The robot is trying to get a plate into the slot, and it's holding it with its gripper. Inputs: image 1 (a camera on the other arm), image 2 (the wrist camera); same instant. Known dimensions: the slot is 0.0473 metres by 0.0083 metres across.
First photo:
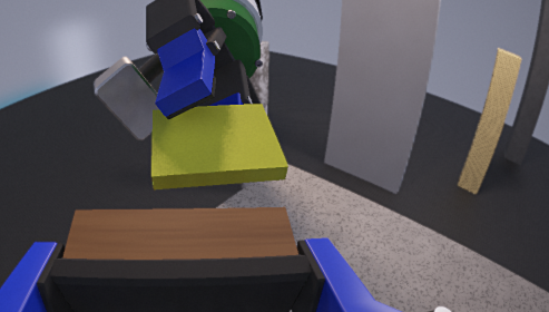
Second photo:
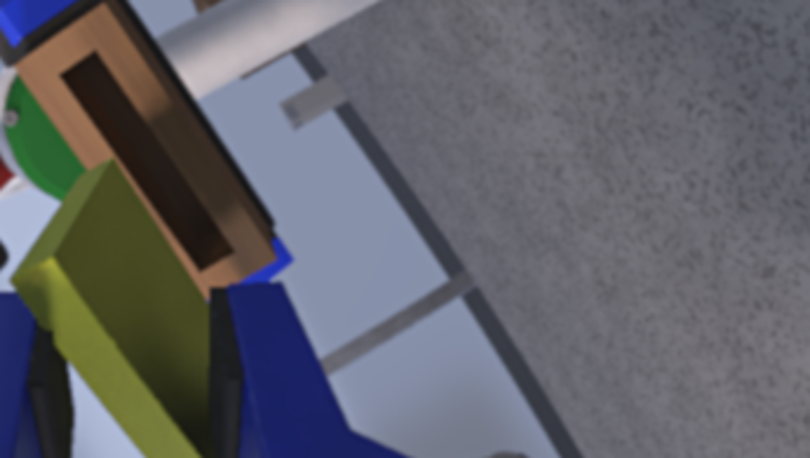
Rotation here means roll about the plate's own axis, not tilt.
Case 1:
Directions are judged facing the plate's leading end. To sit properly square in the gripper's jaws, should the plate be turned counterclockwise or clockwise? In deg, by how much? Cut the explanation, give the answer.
Counterclockwise, 30 degrees

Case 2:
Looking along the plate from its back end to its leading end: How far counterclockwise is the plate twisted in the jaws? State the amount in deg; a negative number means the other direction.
30

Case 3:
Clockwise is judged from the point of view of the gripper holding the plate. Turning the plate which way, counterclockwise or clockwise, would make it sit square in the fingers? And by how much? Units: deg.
Clockwise, 30 degrees

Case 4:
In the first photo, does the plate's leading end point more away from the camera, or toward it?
Toward

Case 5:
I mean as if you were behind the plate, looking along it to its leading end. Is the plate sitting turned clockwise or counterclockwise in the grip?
Counterclockwise
